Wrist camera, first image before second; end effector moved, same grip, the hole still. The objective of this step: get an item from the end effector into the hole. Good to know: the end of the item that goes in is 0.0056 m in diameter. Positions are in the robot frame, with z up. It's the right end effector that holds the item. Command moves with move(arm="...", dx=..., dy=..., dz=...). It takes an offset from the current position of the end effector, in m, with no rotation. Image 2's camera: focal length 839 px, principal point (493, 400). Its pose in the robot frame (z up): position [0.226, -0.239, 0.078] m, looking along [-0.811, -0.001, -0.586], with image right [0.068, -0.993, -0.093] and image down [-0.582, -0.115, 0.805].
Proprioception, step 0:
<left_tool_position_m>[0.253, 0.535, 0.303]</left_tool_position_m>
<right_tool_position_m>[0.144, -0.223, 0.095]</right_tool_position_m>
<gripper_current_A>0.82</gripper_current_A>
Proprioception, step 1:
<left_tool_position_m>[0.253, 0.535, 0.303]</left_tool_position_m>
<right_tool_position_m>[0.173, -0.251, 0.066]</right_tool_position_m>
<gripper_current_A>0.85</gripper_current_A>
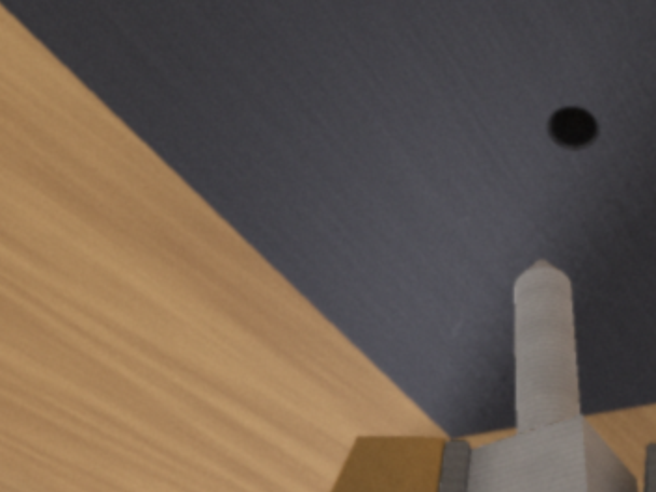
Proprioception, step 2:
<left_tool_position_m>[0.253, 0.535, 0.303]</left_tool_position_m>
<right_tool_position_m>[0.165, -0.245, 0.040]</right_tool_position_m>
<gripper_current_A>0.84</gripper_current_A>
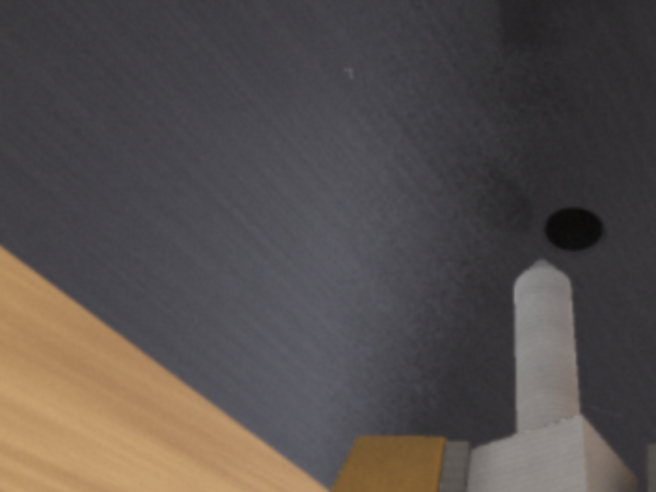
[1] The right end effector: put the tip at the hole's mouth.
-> move(arm="right", dx=0.002, dy=-0.003, dz=-0.003)
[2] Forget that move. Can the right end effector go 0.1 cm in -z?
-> move(arm="right", dx=0.000, dy=0.000, dz=-0.001)
